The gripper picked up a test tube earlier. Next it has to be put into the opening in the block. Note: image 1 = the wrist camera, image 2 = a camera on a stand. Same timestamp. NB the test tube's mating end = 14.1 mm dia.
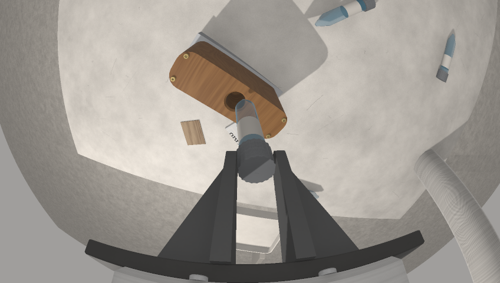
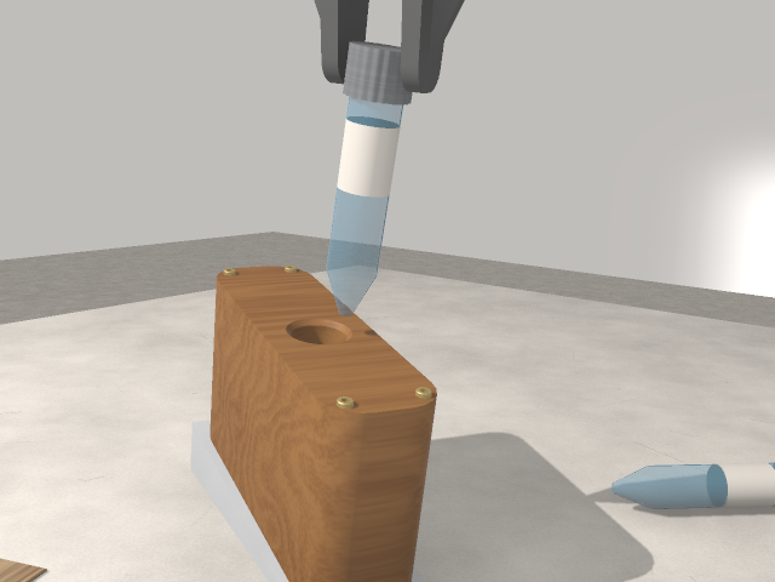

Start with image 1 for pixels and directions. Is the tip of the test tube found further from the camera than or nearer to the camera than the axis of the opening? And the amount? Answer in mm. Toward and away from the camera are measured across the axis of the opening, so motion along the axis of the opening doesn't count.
2.9 mm nearer
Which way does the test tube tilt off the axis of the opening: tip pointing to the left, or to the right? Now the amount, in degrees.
3° left
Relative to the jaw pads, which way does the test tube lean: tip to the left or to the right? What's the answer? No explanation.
Left
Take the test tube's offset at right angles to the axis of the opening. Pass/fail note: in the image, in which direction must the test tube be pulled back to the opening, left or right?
Left
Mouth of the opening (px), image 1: [235, 101]
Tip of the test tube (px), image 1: [243, 101]
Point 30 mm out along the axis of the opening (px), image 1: [235, 121]
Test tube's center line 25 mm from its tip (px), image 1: [246, 117]
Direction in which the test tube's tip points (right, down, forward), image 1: [-0.11, -0.60, 0.79]
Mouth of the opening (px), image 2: [319, 331]
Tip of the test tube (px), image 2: [345, 313]
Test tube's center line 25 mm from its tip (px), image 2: [357, 228]
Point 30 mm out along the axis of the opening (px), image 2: [327, 228]
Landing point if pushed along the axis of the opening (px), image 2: [343, 333]
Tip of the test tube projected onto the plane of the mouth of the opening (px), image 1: [243, 98]
